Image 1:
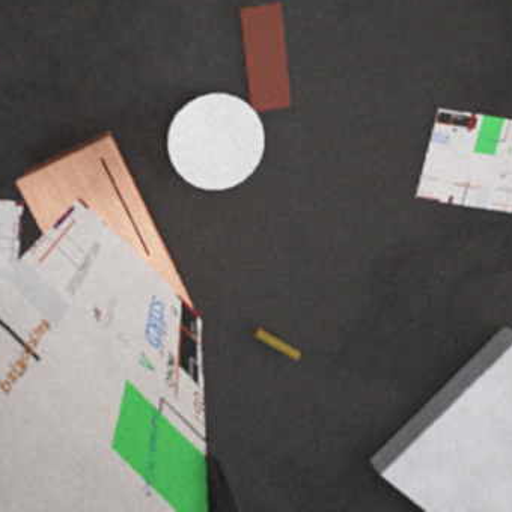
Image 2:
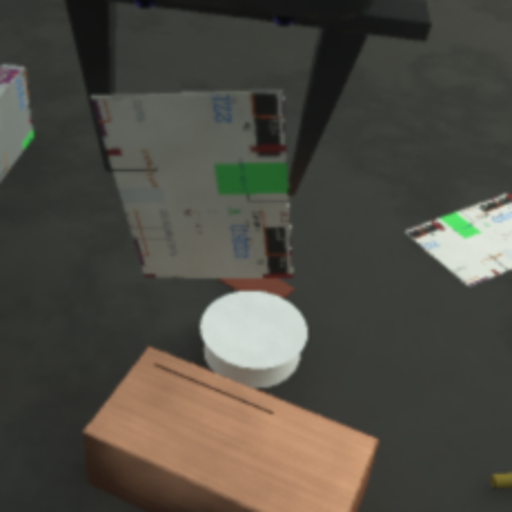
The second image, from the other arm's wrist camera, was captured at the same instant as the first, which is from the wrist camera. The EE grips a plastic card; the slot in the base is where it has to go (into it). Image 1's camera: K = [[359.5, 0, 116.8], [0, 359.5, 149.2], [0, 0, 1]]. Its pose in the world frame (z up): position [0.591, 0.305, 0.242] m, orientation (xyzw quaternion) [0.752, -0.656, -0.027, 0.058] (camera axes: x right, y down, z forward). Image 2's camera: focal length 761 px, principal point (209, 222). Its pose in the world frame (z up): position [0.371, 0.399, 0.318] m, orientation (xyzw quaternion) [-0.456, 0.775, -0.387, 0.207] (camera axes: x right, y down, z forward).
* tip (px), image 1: (138, 257)
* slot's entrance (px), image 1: (125, 207)
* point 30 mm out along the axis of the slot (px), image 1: (129, 228)
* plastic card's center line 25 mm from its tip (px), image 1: (124, 303)
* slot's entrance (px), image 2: (212, 388)
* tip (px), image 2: (217, 277)
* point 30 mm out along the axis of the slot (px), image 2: (214, 337)
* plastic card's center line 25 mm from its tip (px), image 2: (210, 233)
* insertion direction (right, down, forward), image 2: [-0.03, 0.79, 0.62]
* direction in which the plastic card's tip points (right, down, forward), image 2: [0.11, 0.65, 0.75]
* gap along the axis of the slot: 60 mm
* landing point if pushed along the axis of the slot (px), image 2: (212, 385)
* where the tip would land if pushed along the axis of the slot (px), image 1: (127, 205)

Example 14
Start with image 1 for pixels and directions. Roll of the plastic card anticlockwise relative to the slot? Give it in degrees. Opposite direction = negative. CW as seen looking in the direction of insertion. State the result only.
21

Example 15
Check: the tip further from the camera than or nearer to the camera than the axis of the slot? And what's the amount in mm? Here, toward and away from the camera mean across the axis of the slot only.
1 mm nearer

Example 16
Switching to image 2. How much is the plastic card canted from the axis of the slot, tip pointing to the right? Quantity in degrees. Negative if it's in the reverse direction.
8
